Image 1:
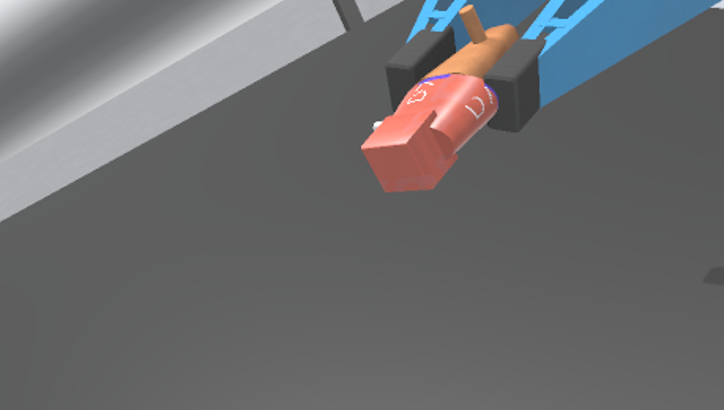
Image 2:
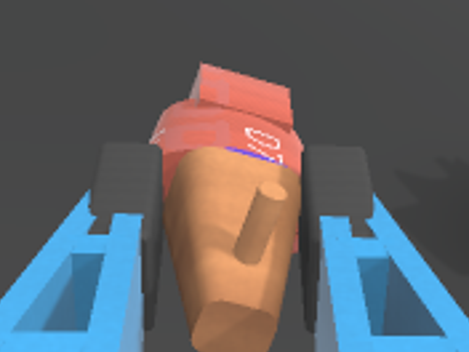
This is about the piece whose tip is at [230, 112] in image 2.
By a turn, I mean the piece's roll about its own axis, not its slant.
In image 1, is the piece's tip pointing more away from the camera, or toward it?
toward
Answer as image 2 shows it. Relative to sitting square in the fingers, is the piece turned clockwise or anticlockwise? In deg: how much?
clockwise, 17 deg
